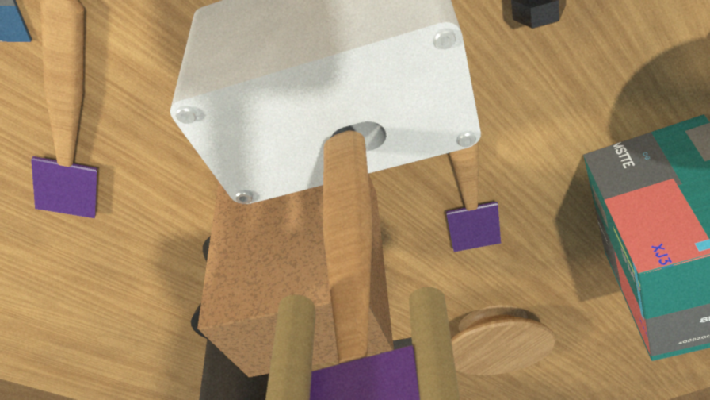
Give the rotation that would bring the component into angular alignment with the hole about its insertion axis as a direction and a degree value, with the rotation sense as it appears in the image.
clockwise 3 deg
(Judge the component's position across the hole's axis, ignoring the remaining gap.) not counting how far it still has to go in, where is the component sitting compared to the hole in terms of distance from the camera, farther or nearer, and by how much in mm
nearer, 1.5 mm
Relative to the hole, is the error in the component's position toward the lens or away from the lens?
Toward the lens
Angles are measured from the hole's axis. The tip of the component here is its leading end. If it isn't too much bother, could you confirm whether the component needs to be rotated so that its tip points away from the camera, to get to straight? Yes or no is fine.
No
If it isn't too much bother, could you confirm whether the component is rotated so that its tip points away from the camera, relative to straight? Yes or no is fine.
Yes
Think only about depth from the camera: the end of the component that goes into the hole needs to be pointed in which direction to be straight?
Toward the camera
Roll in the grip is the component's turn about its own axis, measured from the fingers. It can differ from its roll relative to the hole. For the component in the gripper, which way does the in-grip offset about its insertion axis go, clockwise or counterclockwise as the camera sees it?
counterclockwise
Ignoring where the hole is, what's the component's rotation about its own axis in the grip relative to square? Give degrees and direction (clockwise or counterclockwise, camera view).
15° counterclockwise
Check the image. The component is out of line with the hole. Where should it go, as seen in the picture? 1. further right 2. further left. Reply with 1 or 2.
1
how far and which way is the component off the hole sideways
5.1 mm left
